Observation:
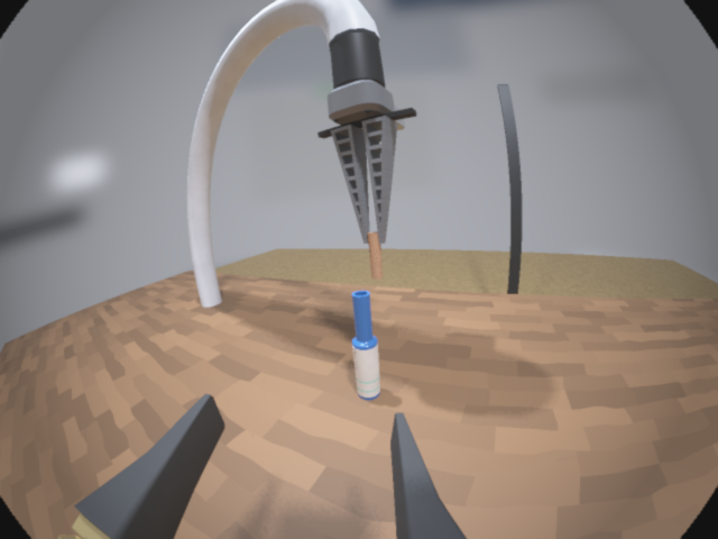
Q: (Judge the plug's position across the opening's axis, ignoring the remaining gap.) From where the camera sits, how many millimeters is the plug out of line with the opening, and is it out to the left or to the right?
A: 16.4 mm, to the right
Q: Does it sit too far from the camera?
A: Yes.
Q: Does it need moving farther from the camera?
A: No.
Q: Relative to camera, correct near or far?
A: Near
